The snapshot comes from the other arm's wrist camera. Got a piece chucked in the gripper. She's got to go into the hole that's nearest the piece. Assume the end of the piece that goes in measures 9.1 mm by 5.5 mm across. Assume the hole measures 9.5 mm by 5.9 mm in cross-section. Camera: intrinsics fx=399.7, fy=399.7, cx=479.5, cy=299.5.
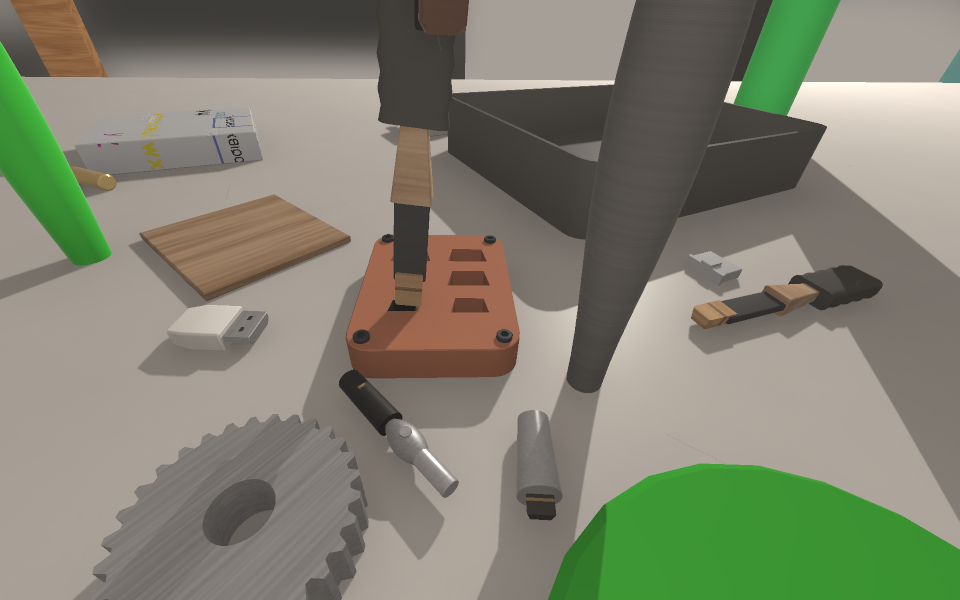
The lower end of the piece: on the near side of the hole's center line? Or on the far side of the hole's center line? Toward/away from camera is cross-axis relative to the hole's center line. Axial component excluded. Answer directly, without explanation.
Far side
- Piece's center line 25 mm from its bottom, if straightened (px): (403, 238)
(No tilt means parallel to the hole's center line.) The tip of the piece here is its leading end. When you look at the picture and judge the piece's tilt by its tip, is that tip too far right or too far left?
The tip is too far left.
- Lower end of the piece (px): (409, 301)
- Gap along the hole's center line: 0.6 mm
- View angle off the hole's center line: 53°
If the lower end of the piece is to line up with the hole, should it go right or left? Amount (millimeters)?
Left, 2.2 mm
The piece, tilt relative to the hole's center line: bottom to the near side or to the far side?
Far side
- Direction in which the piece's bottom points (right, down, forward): [-0.14, 0.76, 0.63]
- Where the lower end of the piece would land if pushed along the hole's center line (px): (409, 302)
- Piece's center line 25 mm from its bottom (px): (411, 240)
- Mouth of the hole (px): (402, 305)
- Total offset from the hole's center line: 2.6 mm
